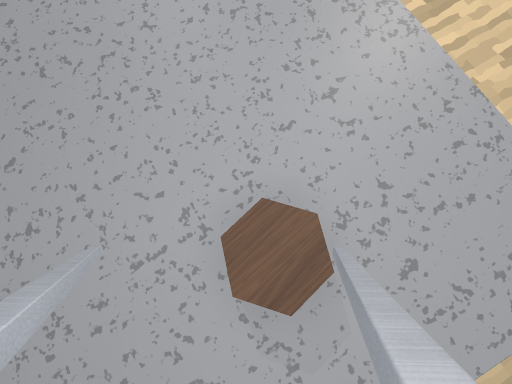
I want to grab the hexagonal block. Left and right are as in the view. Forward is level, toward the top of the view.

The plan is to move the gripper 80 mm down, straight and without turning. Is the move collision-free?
No
